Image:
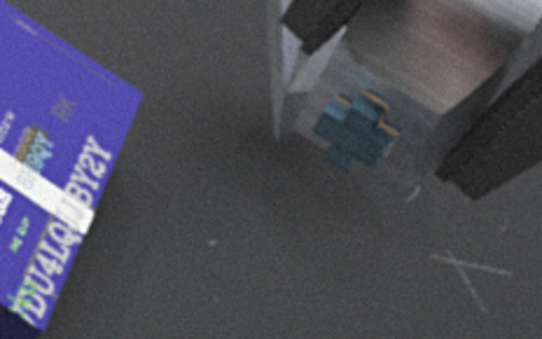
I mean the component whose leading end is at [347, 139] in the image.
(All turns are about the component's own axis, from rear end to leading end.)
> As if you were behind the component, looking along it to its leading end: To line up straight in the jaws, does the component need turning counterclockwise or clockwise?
Counterclockwise
